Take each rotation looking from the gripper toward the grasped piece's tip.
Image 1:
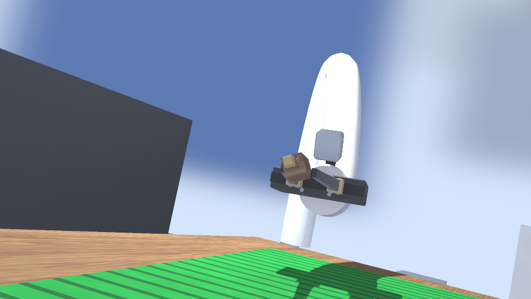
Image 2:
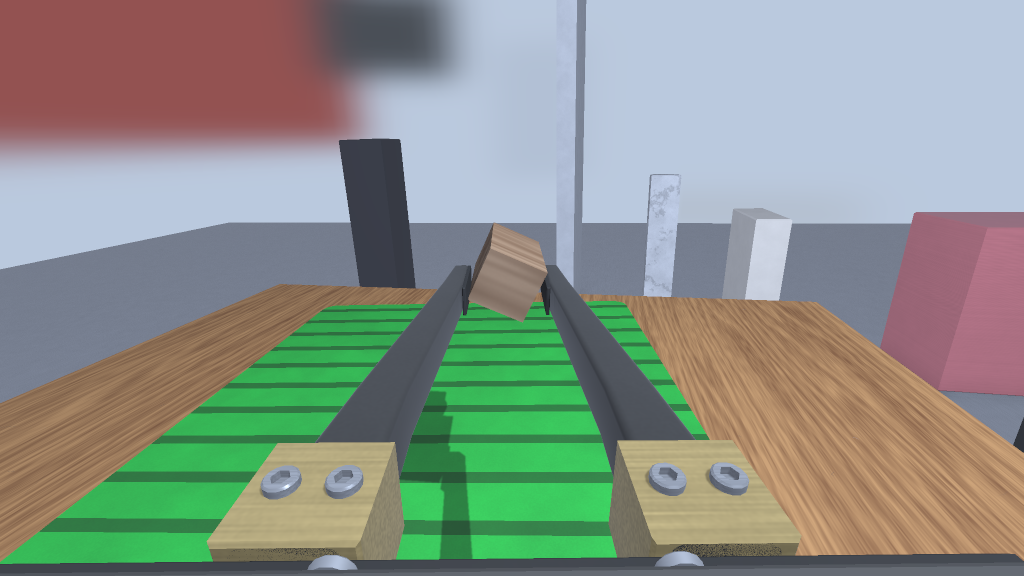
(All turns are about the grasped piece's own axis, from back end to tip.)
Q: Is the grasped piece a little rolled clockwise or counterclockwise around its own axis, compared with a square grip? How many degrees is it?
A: 24.2° clockwise
